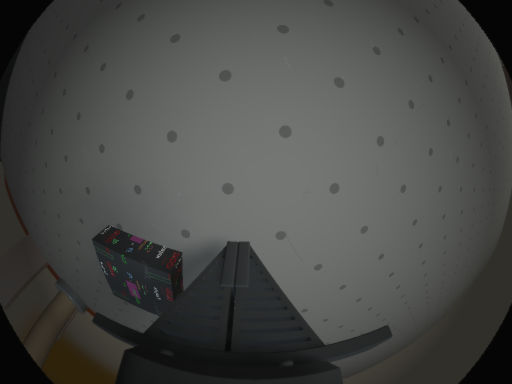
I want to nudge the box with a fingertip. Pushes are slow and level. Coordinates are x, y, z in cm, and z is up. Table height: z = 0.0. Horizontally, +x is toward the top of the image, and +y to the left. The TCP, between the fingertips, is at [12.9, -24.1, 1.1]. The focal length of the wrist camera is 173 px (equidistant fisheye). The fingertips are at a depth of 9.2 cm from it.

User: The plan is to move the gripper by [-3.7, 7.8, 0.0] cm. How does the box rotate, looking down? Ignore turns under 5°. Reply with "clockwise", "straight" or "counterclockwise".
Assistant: counterclockwise

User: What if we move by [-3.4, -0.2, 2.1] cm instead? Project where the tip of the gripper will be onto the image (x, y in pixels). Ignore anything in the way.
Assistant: [243, 313]

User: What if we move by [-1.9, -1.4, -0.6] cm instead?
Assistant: [264, 267]

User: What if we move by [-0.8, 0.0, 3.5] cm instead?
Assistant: [234, 312]

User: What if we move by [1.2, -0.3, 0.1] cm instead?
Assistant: [243, 233]
